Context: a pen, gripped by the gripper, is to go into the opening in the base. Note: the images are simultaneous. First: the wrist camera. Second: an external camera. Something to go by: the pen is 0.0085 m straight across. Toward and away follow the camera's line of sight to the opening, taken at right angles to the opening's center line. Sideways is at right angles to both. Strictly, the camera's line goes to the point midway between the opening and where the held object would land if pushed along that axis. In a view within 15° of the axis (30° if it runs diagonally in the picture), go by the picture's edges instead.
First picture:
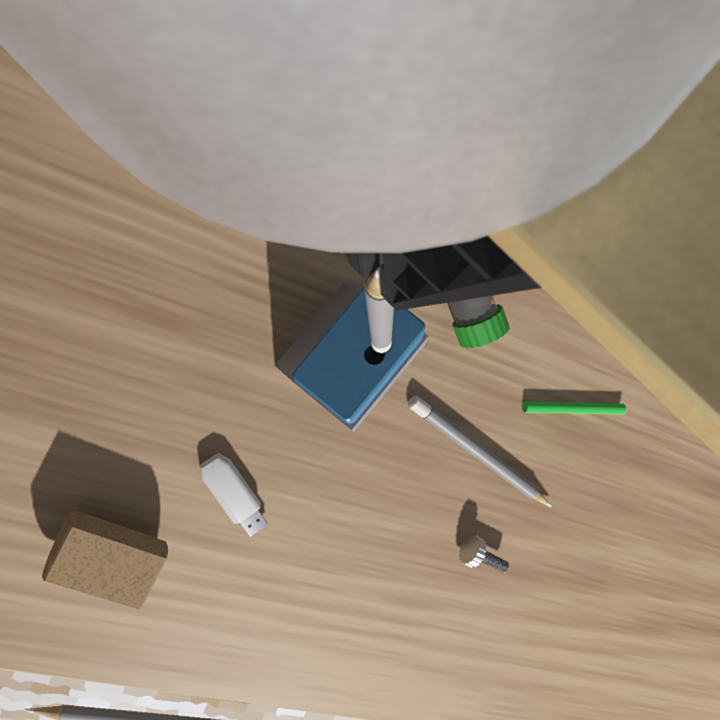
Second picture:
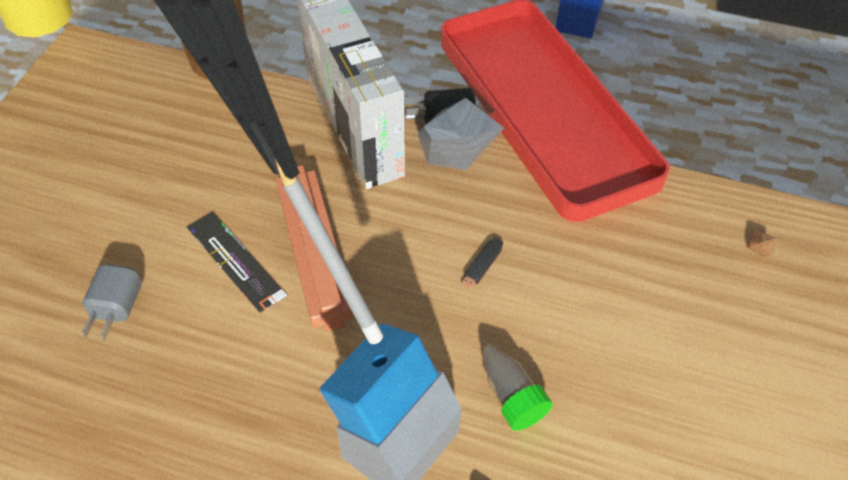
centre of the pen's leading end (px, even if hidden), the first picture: [381, 342]
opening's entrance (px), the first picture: [374, 354]
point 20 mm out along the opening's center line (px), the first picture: [373, 348]
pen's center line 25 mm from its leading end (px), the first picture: [381, 333]
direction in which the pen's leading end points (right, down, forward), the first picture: [0.02, 0.12, 0.99]
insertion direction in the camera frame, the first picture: [0.02, 0.12, 0.99]
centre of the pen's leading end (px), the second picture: [376, 339]
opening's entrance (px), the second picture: [379, 361]
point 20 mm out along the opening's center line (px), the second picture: [365, 335]
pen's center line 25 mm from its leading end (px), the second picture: [358, 306]
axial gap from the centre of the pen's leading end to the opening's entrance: 13.0 mm
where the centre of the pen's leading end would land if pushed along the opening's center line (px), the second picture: [385, 355]
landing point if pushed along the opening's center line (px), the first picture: [381, 347]
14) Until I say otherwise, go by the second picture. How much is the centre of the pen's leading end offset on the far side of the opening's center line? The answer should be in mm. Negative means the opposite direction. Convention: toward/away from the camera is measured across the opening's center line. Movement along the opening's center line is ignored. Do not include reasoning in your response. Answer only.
+1.8
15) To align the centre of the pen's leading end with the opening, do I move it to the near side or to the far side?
near side
